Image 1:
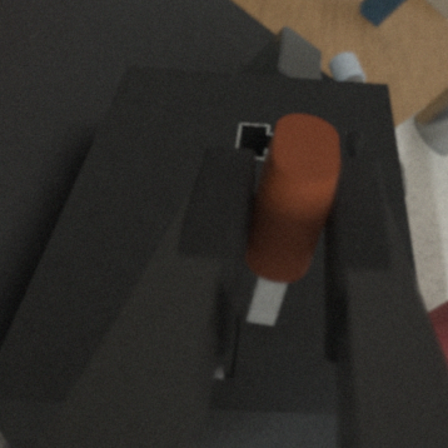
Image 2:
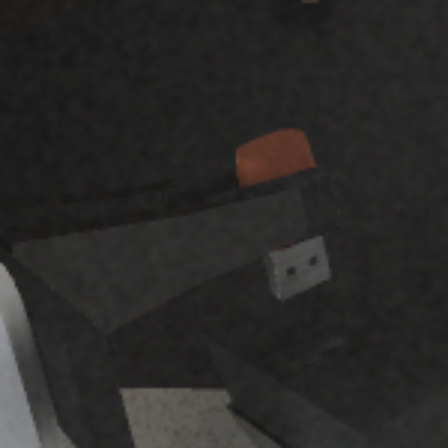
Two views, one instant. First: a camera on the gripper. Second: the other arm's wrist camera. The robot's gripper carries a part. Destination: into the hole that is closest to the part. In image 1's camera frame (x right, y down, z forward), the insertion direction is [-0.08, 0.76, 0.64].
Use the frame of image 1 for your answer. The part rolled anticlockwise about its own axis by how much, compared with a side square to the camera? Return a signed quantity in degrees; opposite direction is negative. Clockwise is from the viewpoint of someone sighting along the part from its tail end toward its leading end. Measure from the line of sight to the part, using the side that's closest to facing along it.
8.9
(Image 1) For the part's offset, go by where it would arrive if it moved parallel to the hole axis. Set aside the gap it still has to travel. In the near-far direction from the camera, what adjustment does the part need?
Move it farther from the camera.
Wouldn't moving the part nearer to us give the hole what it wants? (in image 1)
No
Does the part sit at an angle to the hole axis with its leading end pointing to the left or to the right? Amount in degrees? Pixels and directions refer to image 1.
9.4° left
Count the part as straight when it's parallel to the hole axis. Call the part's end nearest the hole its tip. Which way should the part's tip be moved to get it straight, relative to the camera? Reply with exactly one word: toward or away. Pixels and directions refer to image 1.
away
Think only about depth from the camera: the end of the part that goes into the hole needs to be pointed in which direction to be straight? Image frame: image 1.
Away from the camera
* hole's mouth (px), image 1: (225, 345)
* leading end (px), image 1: (263, 291)
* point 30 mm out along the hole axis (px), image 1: (221, 246)
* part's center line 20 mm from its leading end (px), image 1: (288, 206)
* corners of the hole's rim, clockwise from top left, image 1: (217, 314), (241, 315), (234, 378), (207, 377)
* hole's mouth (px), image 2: (317, 353)
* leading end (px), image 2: (301, 286)
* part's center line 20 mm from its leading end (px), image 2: (282, 198)
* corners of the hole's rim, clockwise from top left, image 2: (289, 363), (335, 336), (345, 342), (299, 369)
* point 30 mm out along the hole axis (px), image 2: (269, 231)
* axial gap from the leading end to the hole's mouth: 18.8 mm
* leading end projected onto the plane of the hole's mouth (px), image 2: (331, 362)
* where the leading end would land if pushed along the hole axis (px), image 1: (261, 348)
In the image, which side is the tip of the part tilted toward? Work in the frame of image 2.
Left
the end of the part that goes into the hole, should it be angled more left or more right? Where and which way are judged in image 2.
right
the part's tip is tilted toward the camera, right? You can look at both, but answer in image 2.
no
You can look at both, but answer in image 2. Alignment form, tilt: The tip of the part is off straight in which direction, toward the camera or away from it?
The tip is off straight by 6.8° away from the camera.
